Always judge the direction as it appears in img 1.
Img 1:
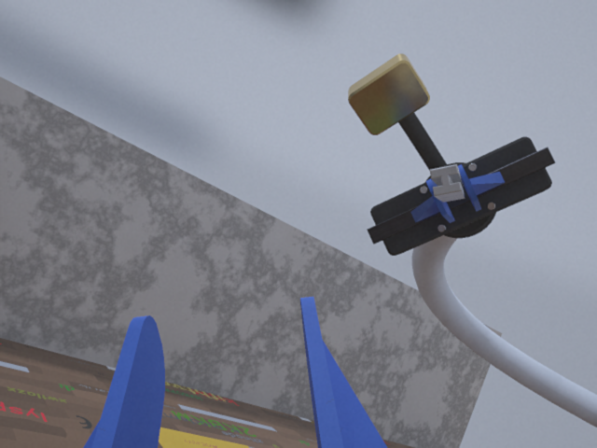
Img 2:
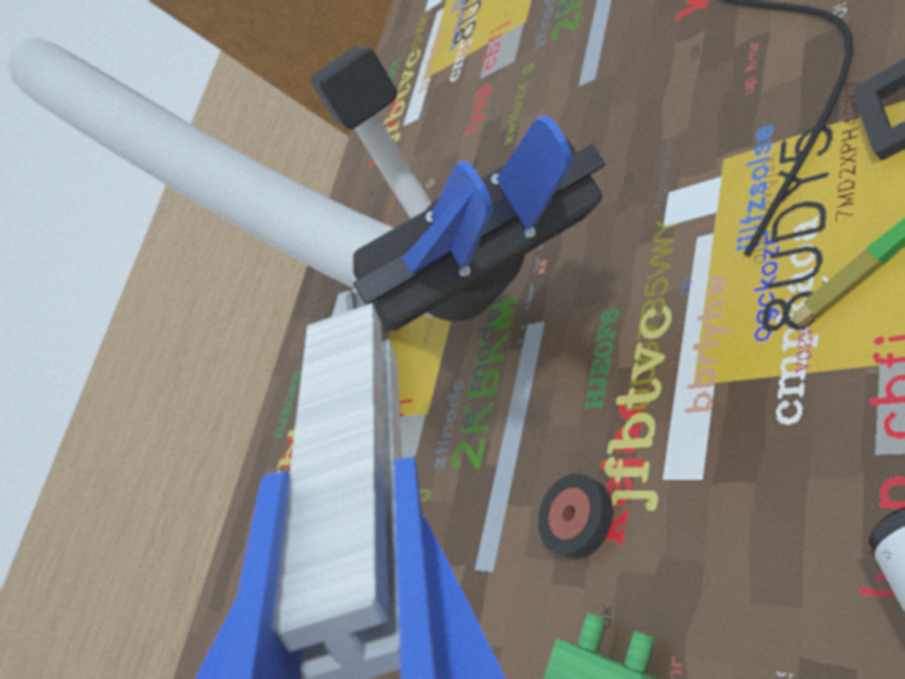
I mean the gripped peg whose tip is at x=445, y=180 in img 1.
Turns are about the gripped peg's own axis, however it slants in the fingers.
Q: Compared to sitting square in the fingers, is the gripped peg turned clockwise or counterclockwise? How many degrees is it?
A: 14.3° clockwise
